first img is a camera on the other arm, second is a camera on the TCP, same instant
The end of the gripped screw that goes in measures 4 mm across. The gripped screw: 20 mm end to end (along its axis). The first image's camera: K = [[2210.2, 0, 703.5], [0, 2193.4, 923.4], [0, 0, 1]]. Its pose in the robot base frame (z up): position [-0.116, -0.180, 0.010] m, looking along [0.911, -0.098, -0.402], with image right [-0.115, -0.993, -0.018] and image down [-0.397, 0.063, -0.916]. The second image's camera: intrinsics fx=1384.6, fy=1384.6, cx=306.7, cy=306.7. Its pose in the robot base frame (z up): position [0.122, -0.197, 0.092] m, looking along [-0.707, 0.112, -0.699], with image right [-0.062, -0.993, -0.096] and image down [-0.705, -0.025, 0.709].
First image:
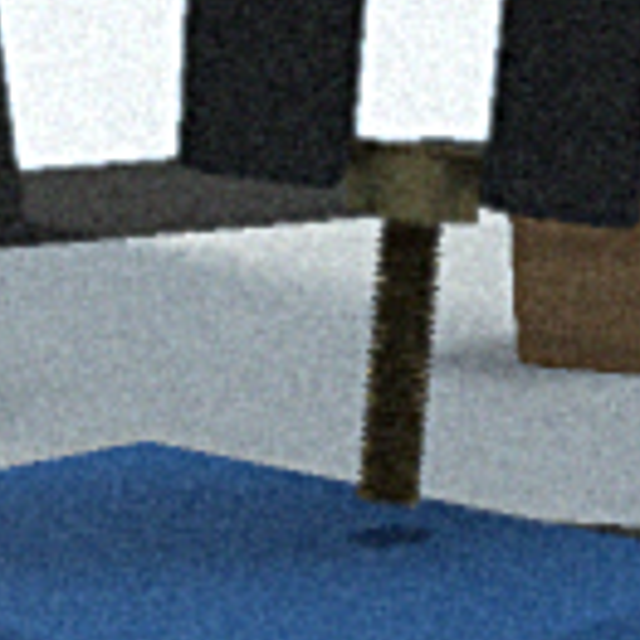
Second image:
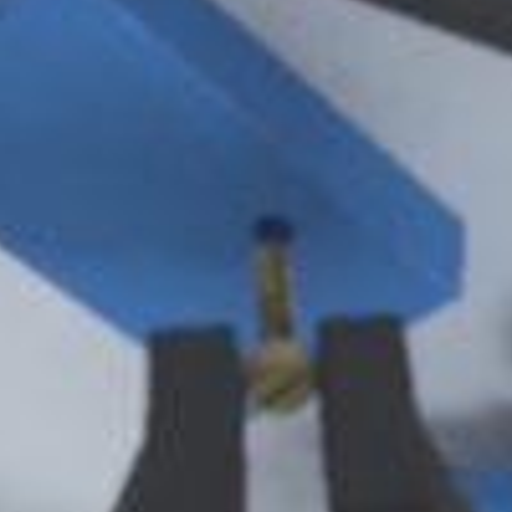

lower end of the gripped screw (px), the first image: x=387, y=499
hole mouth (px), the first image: x=389, y=536
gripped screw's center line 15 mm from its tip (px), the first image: x=409, y=243
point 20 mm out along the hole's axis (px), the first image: x=363, y=195
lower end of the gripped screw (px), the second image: x=271, y=255
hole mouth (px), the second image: x=272, y=232
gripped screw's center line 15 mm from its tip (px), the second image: x=277, y=353
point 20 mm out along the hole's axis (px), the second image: x=250, y=363
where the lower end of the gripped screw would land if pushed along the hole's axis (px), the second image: x=274, y=240
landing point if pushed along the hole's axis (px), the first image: x=390, y=541

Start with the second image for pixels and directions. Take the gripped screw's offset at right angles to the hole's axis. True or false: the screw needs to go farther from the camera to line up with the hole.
False

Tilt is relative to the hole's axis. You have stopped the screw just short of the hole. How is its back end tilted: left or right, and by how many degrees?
Right, 9°
